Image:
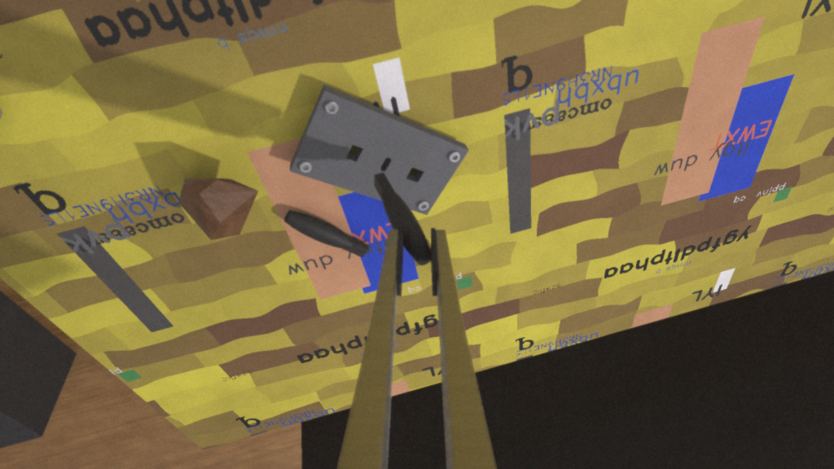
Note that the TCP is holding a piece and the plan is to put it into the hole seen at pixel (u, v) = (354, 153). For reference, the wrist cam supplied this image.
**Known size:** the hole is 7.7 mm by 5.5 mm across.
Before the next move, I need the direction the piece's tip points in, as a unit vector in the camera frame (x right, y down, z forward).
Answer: [-0.42, -0.71, 0.57]
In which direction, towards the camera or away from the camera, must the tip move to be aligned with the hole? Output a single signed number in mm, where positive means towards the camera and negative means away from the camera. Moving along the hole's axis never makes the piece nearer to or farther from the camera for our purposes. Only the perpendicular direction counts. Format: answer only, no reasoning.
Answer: +6.2
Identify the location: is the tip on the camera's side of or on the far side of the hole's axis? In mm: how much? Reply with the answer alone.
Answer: far side, 6.2 mm
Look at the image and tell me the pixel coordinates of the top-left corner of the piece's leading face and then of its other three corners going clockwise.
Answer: [373, 174], [383, 172], [383, 183], [374, 185]
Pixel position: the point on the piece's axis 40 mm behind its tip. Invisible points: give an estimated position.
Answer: [415, 242]
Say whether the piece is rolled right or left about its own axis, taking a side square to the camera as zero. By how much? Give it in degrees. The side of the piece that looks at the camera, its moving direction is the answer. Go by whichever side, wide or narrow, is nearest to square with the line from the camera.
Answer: right, 22 degrees
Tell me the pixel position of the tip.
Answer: [378, 178]
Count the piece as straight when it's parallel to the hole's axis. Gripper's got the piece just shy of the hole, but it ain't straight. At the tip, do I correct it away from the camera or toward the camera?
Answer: Away
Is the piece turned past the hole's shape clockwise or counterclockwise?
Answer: counterclockwise
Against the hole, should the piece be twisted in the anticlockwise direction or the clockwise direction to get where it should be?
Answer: clockwise
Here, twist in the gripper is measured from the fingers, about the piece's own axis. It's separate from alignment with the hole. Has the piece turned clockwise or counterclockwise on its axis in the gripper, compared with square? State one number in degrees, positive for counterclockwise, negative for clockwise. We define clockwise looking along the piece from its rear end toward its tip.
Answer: -4
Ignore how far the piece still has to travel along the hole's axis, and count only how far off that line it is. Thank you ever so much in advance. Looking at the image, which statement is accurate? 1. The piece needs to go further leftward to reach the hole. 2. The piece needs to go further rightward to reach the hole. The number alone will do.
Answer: 1
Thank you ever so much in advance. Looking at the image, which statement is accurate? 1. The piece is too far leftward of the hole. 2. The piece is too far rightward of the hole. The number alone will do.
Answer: 2
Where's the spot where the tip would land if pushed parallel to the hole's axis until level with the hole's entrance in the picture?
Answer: [374, 160]
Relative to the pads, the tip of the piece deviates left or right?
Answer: left
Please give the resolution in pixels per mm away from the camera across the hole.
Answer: 1.9
